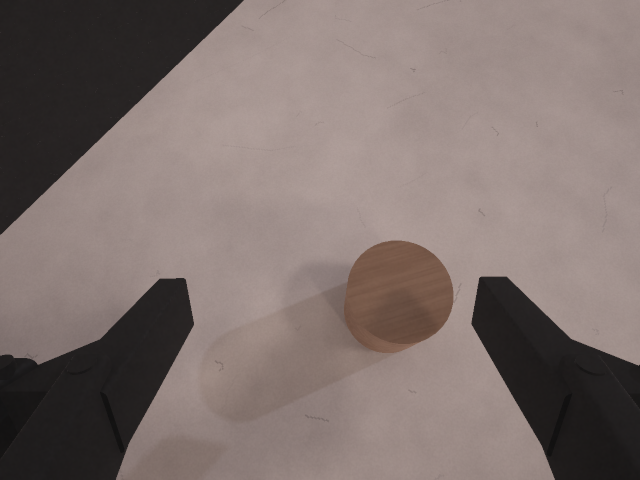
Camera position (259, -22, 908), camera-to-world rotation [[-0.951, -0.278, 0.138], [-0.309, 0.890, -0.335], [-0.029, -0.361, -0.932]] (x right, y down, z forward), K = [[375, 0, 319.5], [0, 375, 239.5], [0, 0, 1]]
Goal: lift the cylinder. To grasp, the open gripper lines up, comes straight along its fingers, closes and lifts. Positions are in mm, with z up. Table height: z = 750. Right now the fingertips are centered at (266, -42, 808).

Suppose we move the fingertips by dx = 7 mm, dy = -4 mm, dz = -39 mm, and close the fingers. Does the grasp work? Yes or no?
No

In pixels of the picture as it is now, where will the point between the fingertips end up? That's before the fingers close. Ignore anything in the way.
(317, 308)

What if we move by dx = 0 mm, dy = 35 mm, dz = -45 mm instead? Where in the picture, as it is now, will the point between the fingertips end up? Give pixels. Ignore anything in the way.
(301, 422)

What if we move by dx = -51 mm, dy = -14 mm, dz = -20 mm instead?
(500, 320)

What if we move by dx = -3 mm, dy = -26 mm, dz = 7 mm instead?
(370, 212)
